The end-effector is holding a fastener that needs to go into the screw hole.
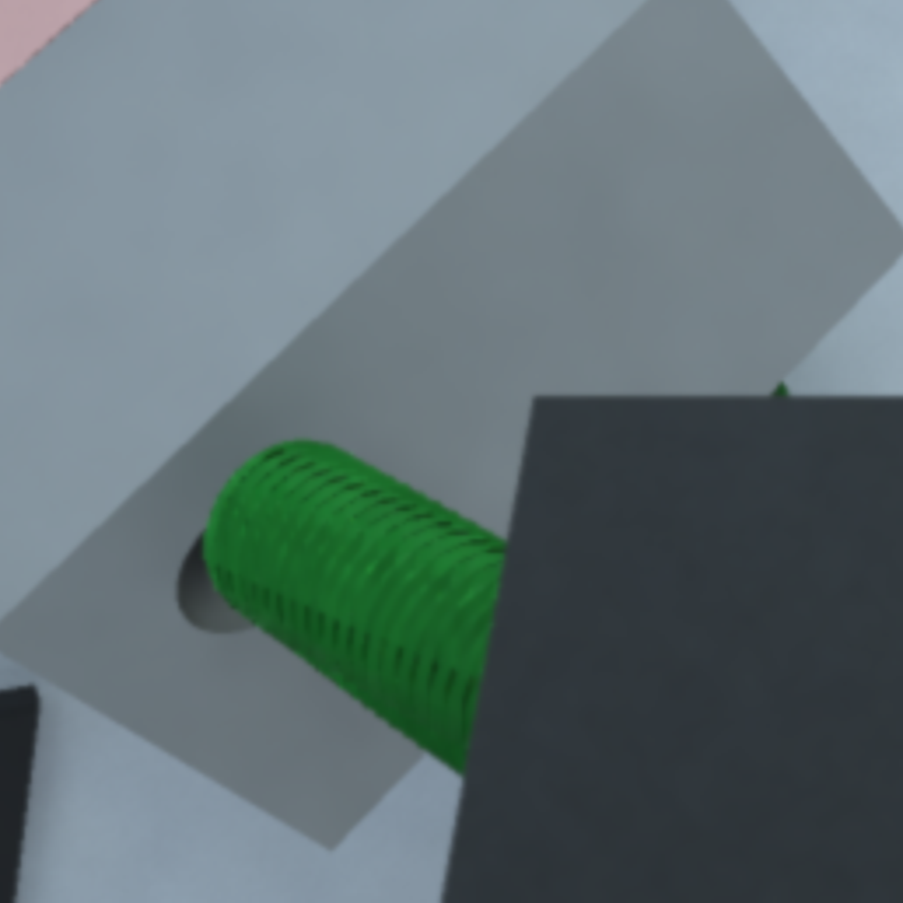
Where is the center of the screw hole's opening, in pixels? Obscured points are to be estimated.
(261, 557)
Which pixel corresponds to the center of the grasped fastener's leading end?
(284, 525)
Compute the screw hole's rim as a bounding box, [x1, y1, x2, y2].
[176, 482, 343, 633]
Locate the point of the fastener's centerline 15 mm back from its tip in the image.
(381, 587)
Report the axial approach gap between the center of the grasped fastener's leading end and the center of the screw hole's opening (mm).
4.7
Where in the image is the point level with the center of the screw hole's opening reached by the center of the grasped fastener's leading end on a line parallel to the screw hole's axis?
(257, 483)
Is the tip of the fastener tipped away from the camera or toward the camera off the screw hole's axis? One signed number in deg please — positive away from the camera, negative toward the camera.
20
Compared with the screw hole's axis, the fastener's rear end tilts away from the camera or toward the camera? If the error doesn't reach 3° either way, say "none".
Toward
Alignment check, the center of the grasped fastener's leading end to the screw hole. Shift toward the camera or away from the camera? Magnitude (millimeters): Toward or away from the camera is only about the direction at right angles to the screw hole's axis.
6.4 mm away
